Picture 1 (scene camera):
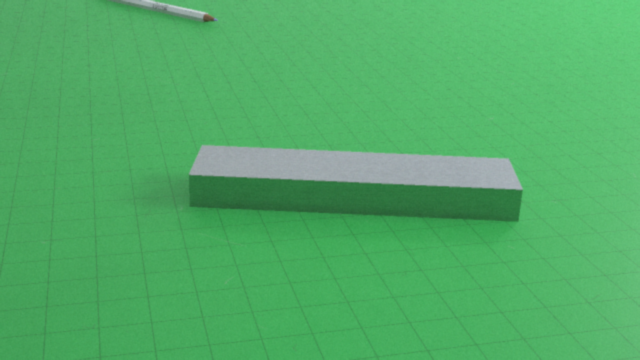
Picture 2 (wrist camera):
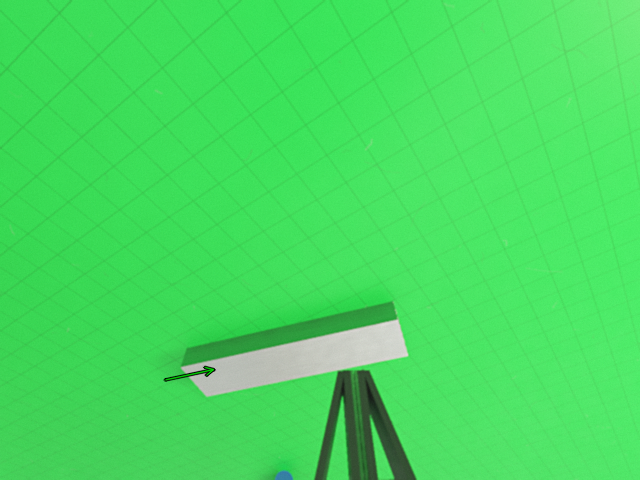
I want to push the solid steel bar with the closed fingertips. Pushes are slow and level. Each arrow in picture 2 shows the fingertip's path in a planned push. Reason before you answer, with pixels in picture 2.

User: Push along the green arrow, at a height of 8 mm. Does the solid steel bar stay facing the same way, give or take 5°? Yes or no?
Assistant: Center of mass: (294, 351)
Path: (165, 379) to (213, 369)
The line of the push goes through the center of mass.
That leaves almost no lever to turn it.
Answer: Yes
